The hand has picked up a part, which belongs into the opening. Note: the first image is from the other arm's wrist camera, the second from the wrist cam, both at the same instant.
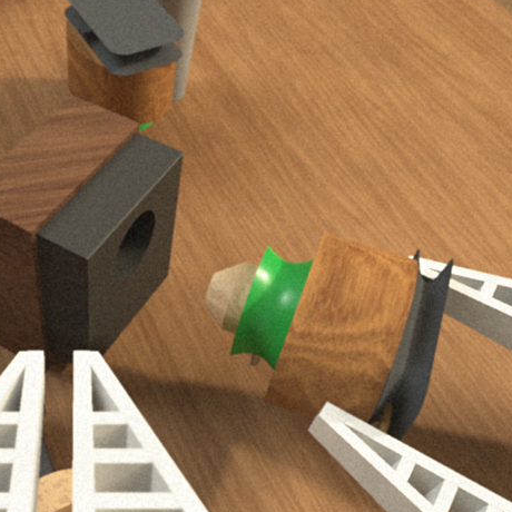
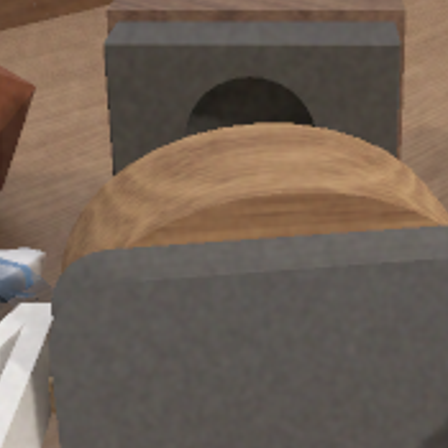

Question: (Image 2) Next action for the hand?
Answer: Tilt the part's back end 10.1 degrees left and 2.0 degrees away from the camera, pivoting on its tip. Shift the part 1.8 mm toward the camera. Then slide it straight in.
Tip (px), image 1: (210, 288)
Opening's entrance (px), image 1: (134, 245)
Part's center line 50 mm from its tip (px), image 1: (377, 342)
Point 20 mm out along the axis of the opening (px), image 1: (190, 272)
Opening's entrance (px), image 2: (250, 140)
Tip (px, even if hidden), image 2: (239, 204)
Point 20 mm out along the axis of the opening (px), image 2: (245, 178)
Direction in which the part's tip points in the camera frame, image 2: [-0.18, -0.41, 0.90]
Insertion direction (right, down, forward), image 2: [0.00, -0.42, 0.91]
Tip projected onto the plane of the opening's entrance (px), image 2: (248, 149)
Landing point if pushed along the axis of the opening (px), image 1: (133, 250)
